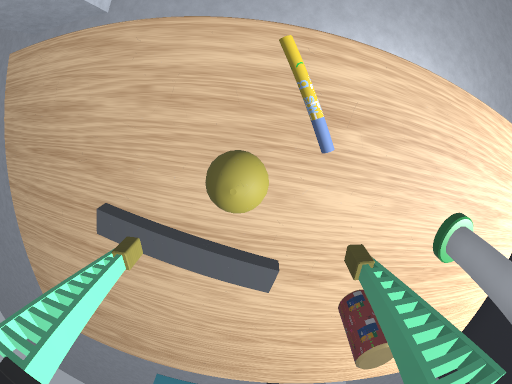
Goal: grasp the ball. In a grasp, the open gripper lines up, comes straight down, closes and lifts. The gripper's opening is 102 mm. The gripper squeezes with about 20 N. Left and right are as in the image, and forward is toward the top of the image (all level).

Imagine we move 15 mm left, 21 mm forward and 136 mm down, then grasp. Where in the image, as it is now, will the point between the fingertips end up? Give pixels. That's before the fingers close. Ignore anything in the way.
(237, 156)

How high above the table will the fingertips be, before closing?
45 mm

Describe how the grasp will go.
It slips out as the fingers close.

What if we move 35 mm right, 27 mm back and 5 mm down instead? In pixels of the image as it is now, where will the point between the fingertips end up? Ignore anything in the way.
(306, 289)

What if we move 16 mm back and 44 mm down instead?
(246, 236)

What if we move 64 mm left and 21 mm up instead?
(101, 266)

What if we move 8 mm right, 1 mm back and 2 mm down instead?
(257, 253)
